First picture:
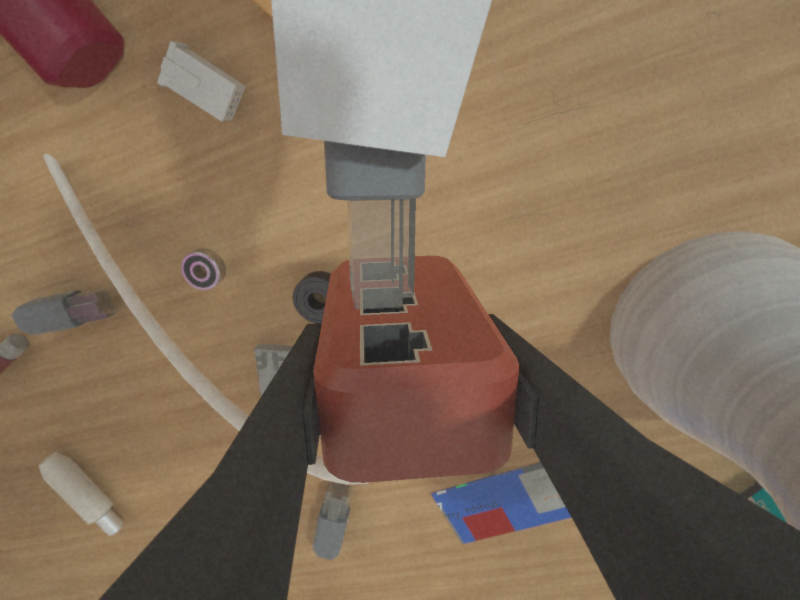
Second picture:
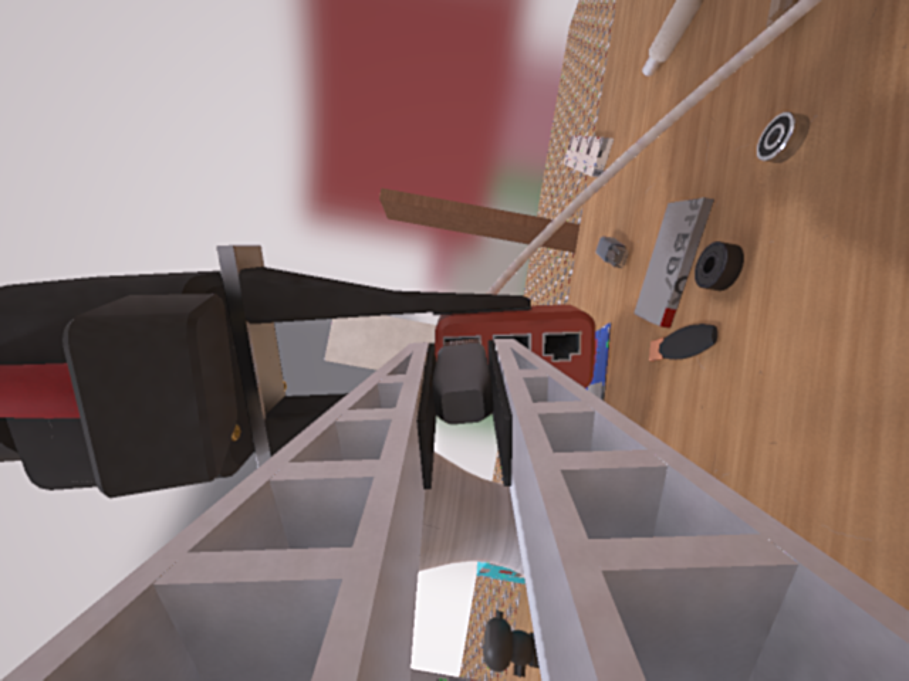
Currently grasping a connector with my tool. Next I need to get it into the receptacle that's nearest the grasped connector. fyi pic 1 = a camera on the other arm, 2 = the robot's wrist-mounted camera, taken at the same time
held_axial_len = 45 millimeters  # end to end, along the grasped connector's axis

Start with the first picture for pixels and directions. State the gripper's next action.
Roll the connector 4° clockwise, as seen from its back end. Move the connector 2 mm right. Then slide it straight in.
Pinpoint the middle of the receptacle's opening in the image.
(387, 342)
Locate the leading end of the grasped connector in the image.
(374, 293)
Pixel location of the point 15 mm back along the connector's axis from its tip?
(372, 191)
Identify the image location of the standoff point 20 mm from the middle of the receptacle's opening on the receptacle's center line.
(383, 213)
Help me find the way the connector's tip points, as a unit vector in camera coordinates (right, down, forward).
[-0.01, 0.93, 0.38]
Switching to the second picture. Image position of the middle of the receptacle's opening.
(462, 347)
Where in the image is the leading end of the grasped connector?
(462, 349)
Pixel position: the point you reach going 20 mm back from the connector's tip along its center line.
(462, 369)
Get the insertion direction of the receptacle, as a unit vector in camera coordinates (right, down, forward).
[0.01, -0.24, 0.97]
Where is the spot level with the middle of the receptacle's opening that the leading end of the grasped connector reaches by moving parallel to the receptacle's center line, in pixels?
(462, 343)
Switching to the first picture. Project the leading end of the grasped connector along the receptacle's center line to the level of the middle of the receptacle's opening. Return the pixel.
(376, 342)
